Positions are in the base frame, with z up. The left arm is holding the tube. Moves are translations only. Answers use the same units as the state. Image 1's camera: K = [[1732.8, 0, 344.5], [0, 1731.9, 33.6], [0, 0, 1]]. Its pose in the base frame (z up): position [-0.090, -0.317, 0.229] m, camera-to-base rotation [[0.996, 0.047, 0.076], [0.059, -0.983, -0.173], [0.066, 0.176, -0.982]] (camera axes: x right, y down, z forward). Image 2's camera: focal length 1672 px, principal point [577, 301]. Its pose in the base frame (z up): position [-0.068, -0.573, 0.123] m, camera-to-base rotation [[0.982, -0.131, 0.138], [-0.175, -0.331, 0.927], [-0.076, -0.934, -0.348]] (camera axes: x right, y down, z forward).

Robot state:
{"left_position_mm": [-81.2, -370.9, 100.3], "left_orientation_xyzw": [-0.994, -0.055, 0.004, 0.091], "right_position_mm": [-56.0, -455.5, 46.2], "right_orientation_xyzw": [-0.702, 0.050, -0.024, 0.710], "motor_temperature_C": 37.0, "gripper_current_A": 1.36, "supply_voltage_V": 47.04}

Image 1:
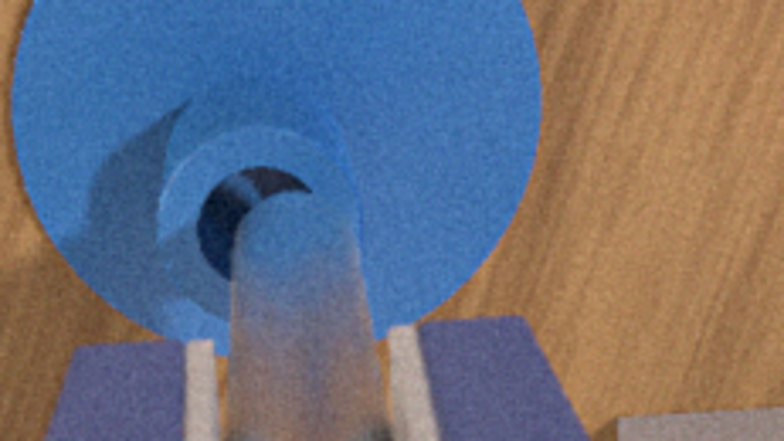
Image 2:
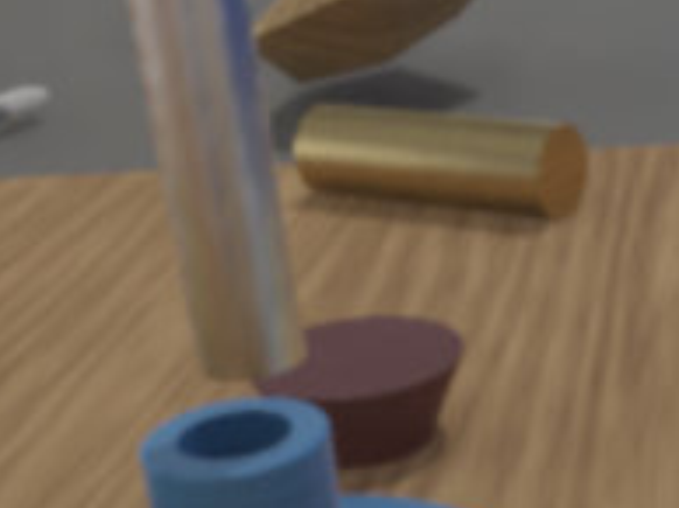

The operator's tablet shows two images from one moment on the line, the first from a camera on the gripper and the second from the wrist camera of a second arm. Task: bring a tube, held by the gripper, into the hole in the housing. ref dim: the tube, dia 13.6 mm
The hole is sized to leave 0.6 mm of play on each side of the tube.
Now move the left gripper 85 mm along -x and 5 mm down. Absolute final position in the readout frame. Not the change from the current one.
[-166.2, -370.9, 95.3]
